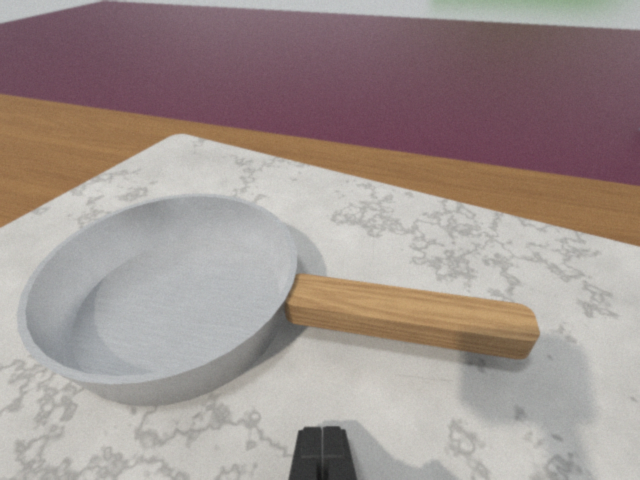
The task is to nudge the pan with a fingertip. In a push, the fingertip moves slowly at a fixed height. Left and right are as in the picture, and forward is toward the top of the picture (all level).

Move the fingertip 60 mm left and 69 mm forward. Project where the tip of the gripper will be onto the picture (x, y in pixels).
[209, 316]

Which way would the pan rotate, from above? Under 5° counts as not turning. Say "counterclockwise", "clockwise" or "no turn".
no turn
